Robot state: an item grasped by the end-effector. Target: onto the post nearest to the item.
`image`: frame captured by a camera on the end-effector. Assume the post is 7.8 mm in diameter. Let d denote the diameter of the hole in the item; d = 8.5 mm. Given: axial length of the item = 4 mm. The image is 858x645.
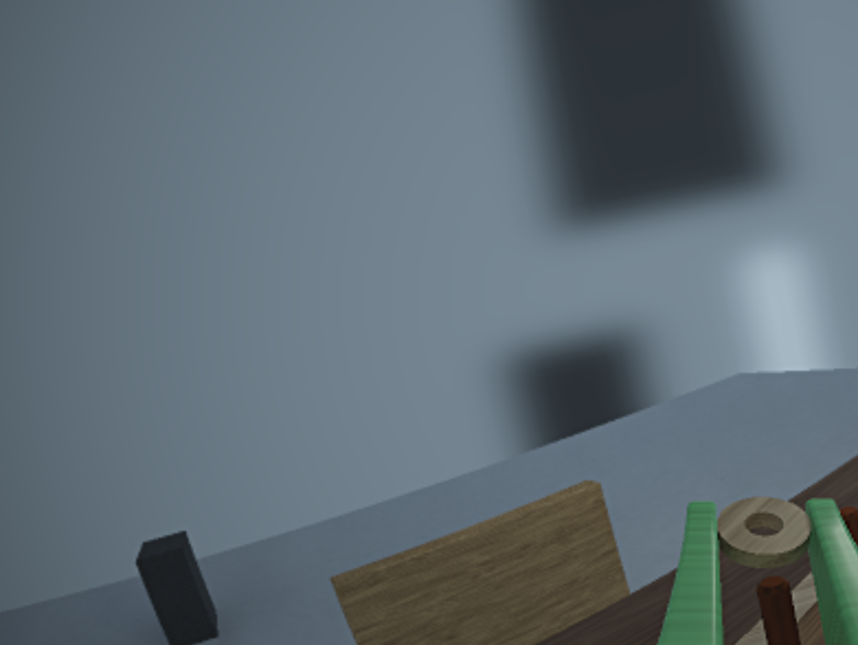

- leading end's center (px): x=763, y=538
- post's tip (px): x=771, y=581
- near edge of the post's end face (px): x=772, y=586
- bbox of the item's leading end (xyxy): [716, 511, 809, 569]
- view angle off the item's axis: 50.6°
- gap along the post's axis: 12 mm
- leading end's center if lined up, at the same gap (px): x=762, y=537
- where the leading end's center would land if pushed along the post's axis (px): x=772, y=583

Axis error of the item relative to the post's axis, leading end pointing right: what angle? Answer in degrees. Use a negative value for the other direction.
-11.7

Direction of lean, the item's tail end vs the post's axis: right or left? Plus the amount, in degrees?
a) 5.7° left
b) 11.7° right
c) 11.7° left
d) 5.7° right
b

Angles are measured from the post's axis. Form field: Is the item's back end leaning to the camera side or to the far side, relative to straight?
The back end leans 15.8° to the camera side.

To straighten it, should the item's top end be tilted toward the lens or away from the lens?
Away from the lens, 15.8 degrees.
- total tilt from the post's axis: 19.6°
